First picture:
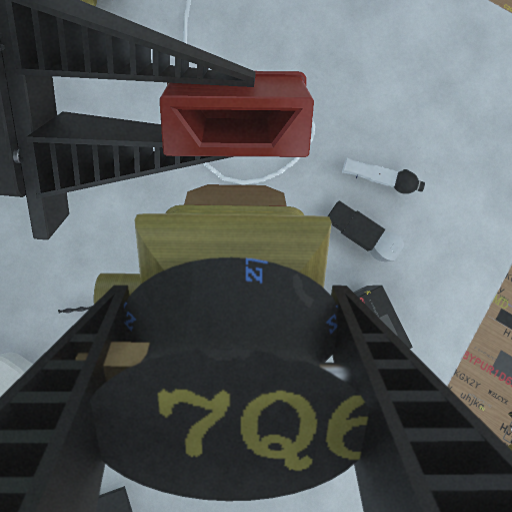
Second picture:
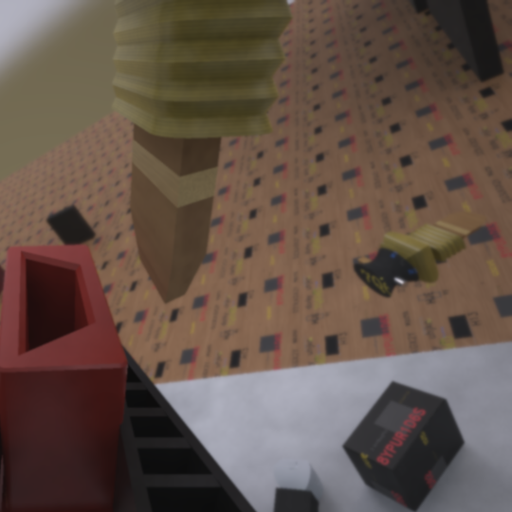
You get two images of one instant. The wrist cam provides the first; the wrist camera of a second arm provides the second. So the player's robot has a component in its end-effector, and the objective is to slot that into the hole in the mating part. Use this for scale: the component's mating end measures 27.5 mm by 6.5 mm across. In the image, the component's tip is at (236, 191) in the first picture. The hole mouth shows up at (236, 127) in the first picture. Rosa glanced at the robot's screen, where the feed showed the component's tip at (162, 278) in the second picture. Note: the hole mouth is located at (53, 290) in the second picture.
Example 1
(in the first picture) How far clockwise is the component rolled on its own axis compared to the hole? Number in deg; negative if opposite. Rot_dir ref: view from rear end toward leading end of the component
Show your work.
Across its leading end, its midline runs from (208, 190) to (263, 191)
Matched to the hole, that would run from (208, 190) to (263, 191)
So it's rolled about 0°
Answer: 0
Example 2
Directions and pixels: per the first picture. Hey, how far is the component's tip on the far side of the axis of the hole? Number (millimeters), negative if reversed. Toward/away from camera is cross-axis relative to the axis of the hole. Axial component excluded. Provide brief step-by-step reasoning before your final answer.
The first picture: leading end at (236, 191), hole at (236, 127)
The second picture: leading end at (162, 278), hole at (53, 290)
Let g be the gap along the axis, d the offset away from the first picture's camera, and s the offset to the right in the first picture
s ≈ -0.1 mm
In the first picture it looks 18.7 mm out along the axis: 0.29 g + 0.96 d = 18.7
In the second picture it looks 2.0 mm out along the axis: 0.89 g + 0.03 d + 0.46 s = 2.0
Solving: g = 1.7 mm, d = 19.0 mm
Answer: +19.0
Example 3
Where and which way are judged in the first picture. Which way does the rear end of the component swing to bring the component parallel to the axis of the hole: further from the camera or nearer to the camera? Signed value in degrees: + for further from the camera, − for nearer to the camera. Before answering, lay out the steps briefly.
If it were straight, the component would be seen about 24° from end-on
It's seen about 23° from end-on
Its rear end leans 24 - 23 = 1° nearer to the camera, so its leading end points further from the camera
Answer: +1
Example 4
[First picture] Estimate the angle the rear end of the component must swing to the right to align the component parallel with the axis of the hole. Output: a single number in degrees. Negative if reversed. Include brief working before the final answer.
Leading end at (236, 191)
50 mm back along its center line: (232, 283)
If it were straight, that would be at (235, 288)
The difference has a component of 2.7 px to the left
At about 4.73 px/mm, that's 2.7 / 4.73 = 0.6 mm
Its rear end leans asin(0.6 / 50) = 1° that way, so its leading end points to the right
Answer: +1
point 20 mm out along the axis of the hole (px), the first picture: (236, 151)
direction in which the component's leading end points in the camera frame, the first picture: [0.01, -0.47, 0.88]
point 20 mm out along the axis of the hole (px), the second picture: (52, 175)
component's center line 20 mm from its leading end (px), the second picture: (172, 162)
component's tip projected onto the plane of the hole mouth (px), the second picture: (161, 287)
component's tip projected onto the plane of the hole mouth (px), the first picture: (236, 188)
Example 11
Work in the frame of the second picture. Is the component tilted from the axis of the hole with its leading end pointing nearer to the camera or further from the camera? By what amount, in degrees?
further, 1 deg
